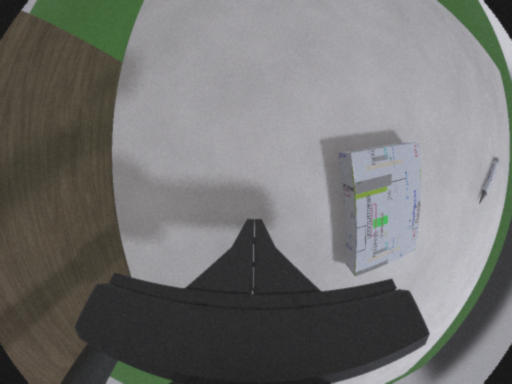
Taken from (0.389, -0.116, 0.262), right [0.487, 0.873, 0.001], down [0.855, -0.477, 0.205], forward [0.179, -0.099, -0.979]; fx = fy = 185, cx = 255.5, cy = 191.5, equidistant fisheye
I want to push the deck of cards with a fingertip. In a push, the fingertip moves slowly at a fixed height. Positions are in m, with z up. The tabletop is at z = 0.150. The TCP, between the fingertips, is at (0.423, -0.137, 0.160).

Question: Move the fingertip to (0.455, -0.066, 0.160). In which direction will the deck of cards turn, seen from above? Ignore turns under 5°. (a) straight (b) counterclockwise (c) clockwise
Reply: a

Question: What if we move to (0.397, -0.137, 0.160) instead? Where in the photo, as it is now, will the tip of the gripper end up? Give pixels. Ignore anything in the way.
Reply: (231, 184)

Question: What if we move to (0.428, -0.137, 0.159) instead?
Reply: (258, 228)

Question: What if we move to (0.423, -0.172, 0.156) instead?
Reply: (207, 244)
